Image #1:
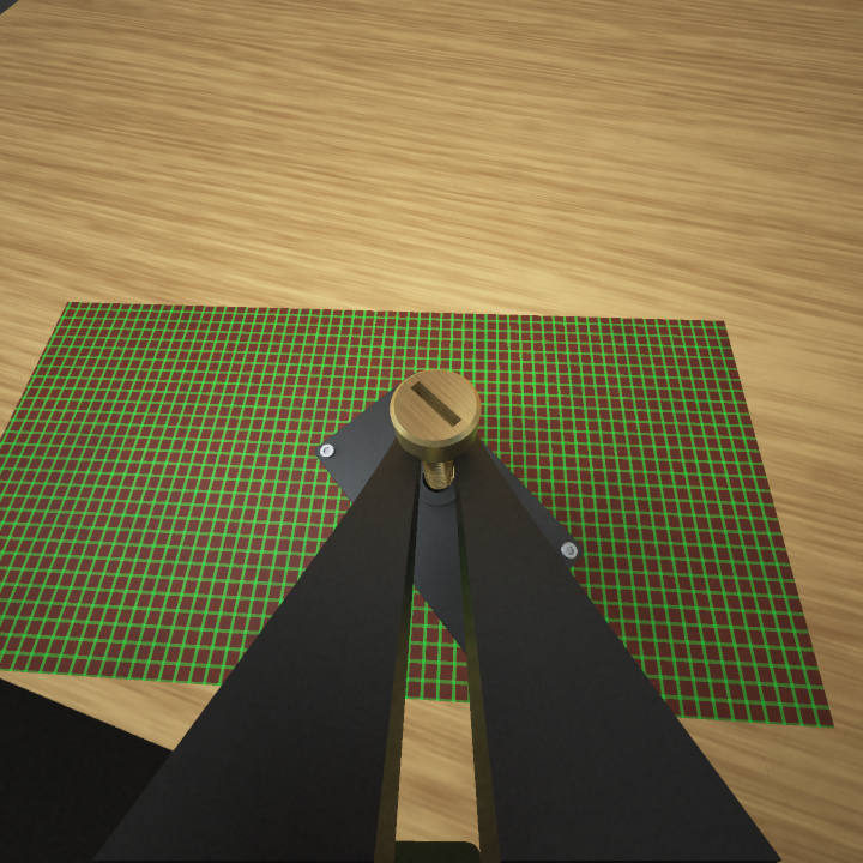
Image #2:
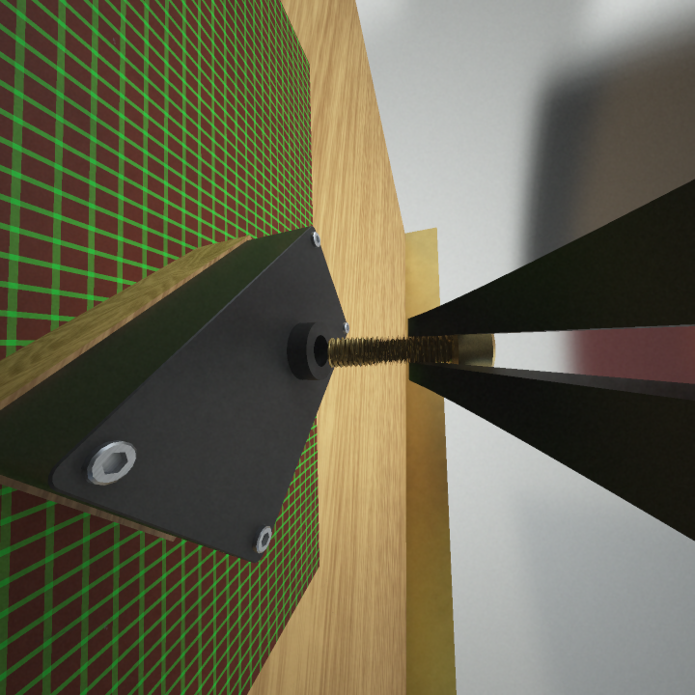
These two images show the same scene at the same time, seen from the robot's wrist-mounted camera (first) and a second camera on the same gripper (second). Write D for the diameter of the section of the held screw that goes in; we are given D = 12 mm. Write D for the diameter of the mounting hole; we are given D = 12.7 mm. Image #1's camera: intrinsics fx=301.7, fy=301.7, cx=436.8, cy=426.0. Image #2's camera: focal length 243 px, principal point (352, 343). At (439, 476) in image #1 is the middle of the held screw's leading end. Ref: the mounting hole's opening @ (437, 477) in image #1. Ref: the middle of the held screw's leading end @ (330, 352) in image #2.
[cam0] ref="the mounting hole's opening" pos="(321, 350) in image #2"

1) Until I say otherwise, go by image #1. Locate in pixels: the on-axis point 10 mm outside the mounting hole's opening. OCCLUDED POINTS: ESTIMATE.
(436, 473)

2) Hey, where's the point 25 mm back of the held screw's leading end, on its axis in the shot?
(437, 452)

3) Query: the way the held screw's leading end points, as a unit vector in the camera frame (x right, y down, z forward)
[0.02, 0.47, 0.88]

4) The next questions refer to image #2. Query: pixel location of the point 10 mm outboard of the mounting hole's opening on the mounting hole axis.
(344, 350)

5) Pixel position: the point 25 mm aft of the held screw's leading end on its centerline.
(395, 350)

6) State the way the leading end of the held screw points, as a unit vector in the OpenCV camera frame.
[-0.99, 0.05, 0.16]

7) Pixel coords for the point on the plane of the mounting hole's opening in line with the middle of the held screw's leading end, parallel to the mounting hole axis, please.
(321, 353)

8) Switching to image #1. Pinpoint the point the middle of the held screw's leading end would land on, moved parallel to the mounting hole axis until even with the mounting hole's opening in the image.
(439, 477)

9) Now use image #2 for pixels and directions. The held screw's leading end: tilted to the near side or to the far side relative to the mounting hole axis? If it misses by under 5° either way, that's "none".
near side

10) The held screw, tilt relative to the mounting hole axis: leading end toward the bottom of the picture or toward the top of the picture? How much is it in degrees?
1° down
